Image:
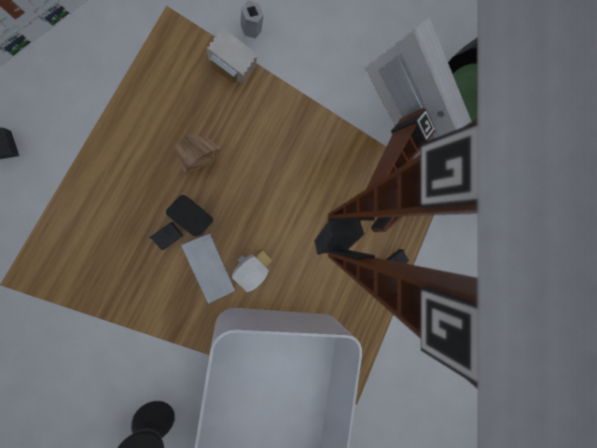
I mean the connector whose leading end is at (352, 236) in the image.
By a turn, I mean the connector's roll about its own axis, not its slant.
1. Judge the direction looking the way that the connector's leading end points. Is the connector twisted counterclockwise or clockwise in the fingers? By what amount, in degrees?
Counterclockwise, 27.5°
